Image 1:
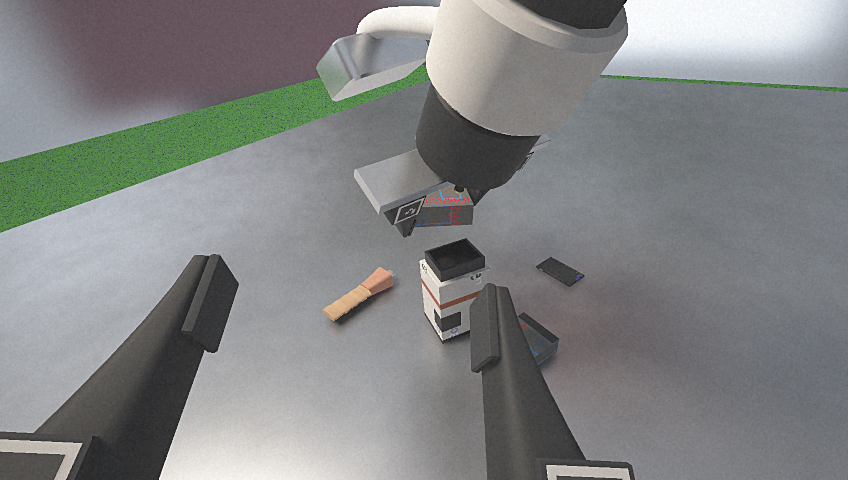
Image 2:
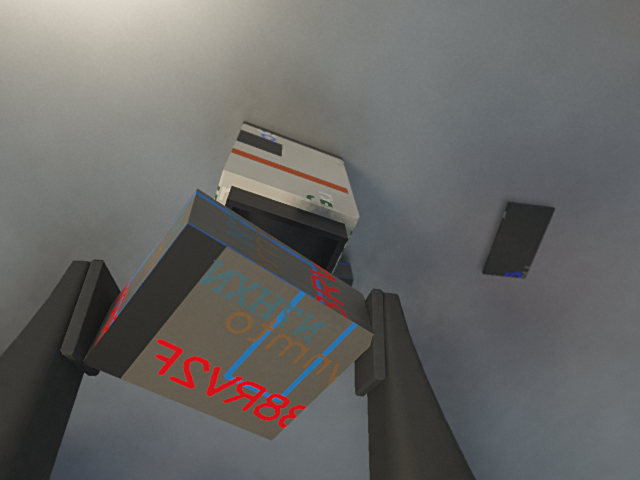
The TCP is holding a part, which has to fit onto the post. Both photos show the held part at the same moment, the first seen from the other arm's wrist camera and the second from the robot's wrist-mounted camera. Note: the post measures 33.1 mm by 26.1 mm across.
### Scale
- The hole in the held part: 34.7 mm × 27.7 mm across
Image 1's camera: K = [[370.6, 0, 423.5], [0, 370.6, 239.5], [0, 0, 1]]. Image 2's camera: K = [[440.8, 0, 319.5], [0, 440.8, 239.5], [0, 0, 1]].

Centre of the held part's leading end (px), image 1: (437, 214)
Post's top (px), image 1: (454, 253)
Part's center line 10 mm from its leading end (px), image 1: (437, 200)
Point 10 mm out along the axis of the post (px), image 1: (453, 242)
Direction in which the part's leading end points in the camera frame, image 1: [0.00, 0.85, 0.52]
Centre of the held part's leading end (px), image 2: (238, 302)
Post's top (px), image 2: (273, 260)
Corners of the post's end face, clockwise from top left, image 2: (226, 198), (348, 238), (312, 313), (200, 280)
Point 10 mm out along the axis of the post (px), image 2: (271, 280)
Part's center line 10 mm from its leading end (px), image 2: (237, 335)
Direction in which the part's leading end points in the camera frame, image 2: [-0.13, -0.48, 0.87]
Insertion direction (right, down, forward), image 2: [-0.05, -0.47, 0.88]
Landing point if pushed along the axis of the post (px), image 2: (251, 232)
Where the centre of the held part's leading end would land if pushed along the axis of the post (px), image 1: (439, 252)

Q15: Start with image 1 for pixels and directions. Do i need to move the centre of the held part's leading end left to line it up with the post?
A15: No

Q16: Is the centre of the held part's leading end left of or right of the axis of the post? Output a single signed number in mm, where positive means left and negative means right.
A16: 9.8

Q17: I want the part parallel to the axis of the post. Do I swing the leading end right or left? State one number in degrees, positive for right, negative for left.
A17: 4

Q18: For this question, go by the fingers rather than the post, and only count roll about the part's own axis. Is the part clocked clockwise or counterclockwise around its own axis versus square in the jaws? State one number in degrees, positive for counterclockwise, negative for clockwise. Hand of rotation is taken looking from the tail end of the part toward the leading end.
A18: -31

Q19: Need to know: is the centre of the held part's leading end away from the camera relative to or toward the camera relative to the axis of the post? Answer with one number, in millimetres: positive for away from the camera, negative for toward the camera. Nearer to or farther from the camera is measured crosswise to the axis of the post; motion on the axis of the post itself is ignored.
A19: 2.3

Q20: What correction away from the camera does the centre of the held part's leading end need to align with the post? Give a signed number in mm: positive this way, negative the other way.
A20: -2.3

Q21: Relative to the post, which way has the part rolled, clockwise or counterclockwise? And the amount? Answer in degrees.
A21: 18° clockwise

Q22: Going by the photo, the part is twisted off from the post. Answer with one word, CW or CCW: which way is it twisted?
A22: CW

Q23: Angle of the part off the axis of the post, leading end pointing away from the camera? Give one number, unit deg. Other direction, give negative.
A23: -3

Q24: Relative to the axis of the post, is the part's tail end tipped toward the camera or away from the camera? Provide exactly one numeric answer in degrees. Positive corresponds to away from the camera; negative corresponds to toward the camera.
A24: 3

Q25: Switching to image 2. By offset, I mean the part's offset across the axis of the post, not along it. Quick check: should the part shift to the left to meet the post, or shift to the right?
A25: It should shift to the right.

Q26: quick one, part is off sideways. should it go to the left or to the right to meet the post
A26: to the right
